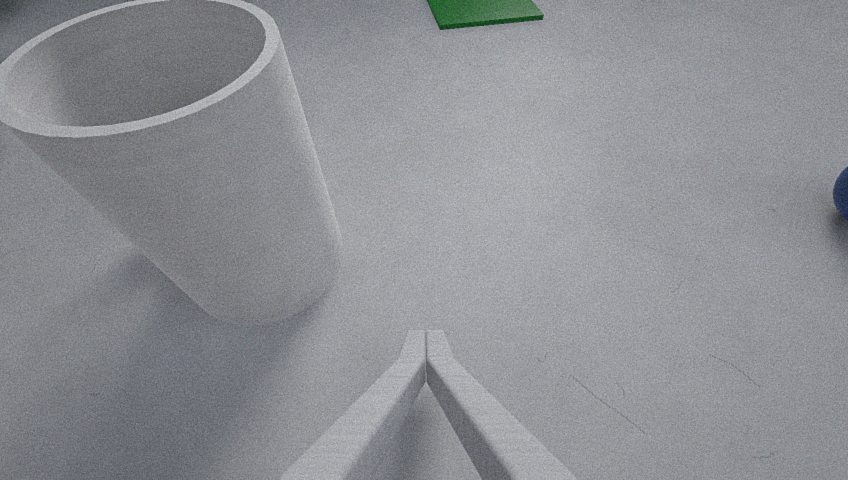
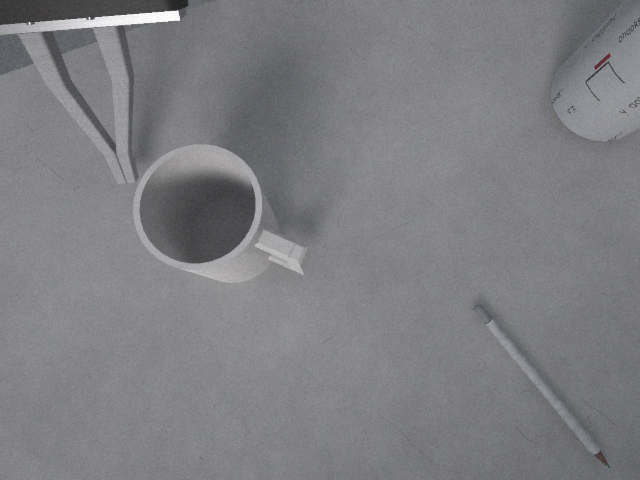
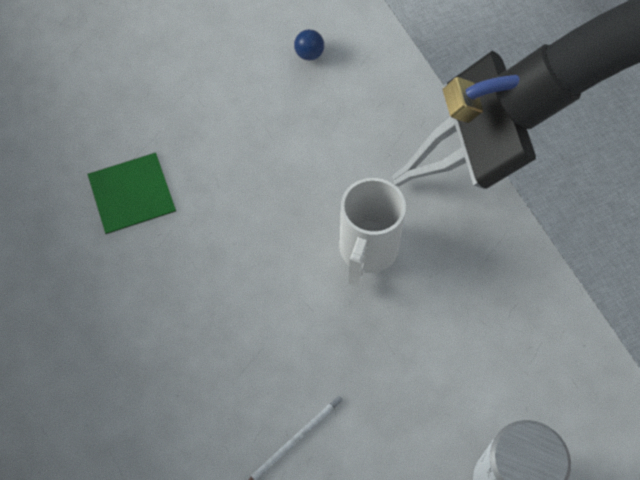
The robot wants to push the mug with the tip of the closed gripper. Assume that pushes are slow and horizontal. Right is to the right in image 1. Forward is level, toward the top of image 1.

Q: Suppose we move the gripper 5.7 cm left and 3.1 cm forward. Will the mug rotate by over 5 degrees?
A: No

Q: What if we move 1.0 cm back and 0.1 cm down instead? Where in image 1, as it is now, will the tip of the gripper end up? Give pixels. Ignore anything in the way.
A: [425, 369]
